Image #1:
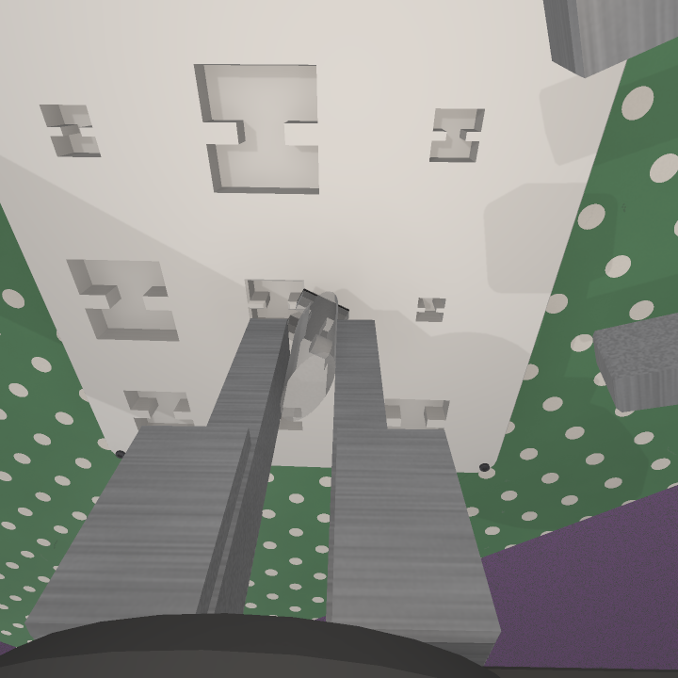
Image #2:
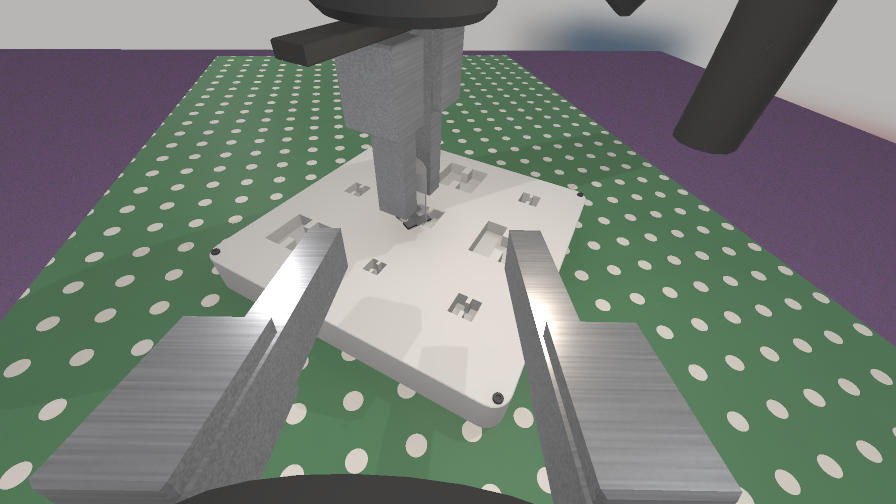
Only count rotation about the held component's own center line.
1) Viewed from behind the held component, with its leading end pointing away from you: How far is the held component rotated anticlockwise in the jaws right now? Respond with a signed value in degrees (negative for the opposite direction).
-27
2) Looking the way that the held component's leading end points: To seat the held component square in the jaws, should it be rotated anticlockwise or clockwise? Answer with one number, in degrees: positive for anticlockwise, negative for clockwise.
27
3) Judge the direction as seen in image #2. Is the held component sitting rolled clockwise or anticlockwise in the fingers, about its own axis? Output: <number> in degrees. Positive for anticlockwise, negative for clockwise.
-27
